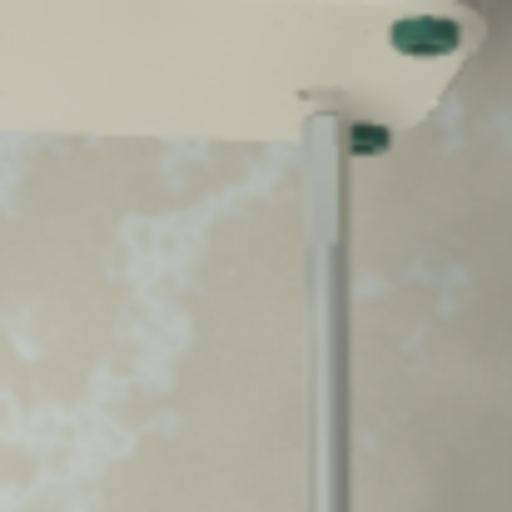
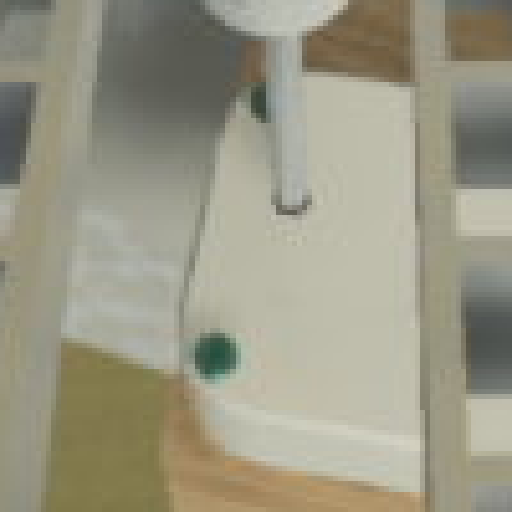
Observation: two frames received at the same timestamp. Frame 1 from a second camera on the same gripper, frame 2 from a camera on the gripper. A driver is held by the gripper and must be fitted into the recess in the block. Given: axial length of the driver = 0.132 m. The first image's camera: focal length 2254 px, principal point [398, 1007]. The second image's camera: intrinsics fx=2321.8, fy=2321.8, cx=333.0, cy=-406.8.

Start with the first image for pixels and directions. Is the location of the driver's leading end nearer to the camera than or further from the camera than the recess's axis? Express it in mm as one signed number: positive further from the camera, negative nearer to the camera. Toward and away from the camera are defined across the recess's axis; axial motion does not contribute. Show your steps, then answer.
The first image: tip at [325, 118], recess at [324, 95]
The second image: tip at [291, 194], recess at [292, 198]
Let g be the gap along the axis, d the offset away from the first image's camera, and s the offset to the right in the first image
s ≈ 0.1 mm
In the first image it looks 1.7 mm out along the axis: 0.97 g + 0.25 d = 1.7
In the second image it looks 0.4 mm out along the axis: 0.37 g + 0.92 d + 0.11 s = 0.4
Solving: g = 1.8 mm, d = -0.3 mm
Final answer: -0.3
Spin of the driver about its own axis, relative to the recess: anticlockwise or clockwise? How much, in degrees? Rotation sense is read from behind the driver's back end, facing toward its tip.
Hard to tell from this view: probably between 20° clockwise and 17° anticlockwise. A closer look or another angle would help.
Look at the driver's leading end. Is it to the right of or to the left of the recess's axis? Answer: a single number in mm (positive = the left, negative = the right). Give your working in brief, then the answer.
Tip at [325, 118], recess at [324, 95]
Gap along the axis ≈ 1.8 mm
Pushed straight in, it lands at [325, 94]
Its miss has a component of 0.8 px to the right
Scale that way ≈ 12.36 px/mm
Offset = 0.8 / 12.36 = 0.1 mm
Final answer: -0.1
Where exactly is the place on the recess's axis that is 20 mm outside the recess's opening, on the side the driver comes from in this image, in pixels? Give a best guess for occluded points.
[326, 351]
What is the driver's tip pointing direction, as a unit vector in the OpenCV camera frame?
[0.00, -0.99, -0.13]
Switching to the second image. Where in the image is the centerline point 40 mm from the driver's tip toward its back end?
[281, 41]
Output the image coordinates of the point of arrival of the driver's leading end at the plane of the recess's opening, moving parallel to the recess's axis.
[291, 200]
